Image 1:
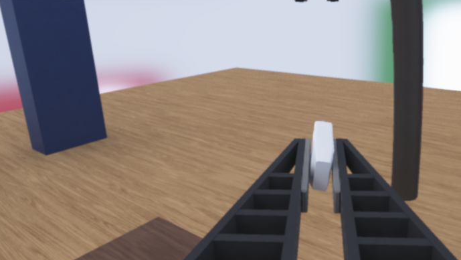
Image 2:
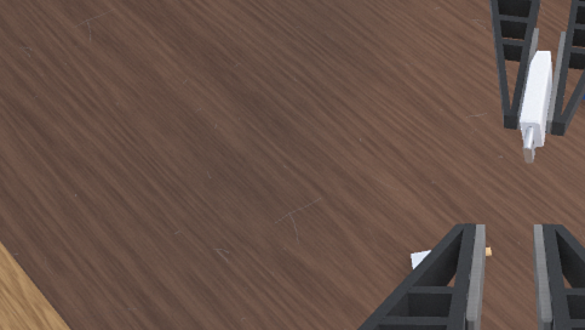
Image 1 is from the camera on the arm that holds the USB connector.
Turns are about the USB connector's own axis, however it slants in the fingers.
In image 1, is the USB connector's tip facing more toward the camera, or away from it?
Away

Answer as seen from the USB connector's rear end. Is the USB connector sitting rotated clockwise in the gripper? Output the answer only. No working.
Yes
